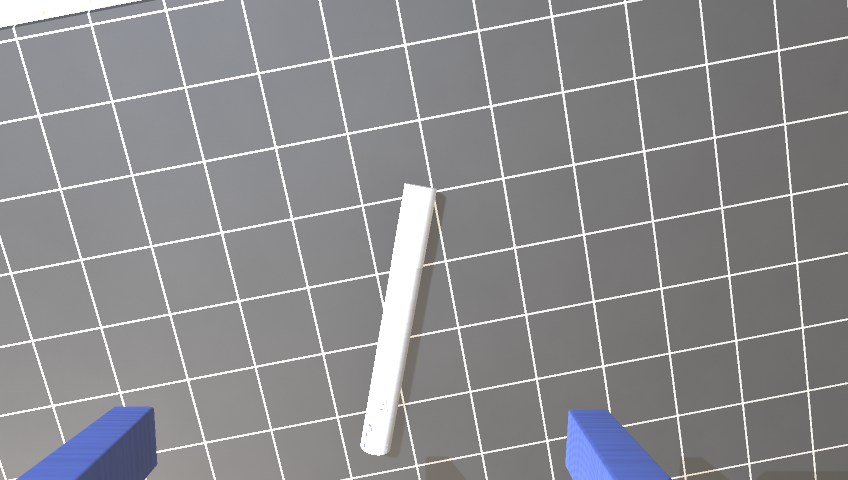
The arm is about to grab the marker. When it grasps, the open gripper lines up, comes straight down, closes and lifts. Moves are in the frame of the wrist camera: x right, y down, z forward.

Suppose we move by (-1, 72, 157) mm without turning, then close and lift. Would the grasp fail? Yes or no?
Yes
